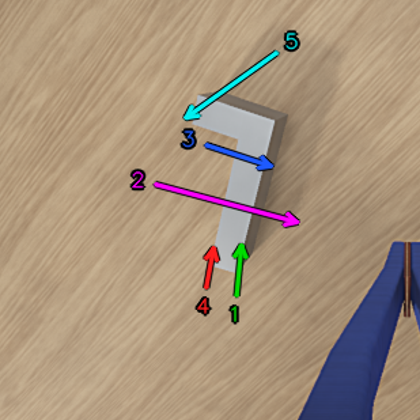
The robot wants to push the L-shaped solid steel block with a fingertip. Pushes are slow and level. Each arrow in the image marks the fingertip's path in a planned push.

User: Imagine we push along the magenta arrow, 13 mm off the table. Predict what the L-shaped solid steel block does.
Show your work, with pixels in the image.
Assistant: The push goes from (156, 184) to (296, 222).
In the image, it goes mostly right.
The center of mass is at (245, 175).
The push's line passes below the center of mass.
Pushing right, below the center of mass, turns it counterclockwise.
Answer: It slides, and turns counterclockwise by about 50° (seen from above).
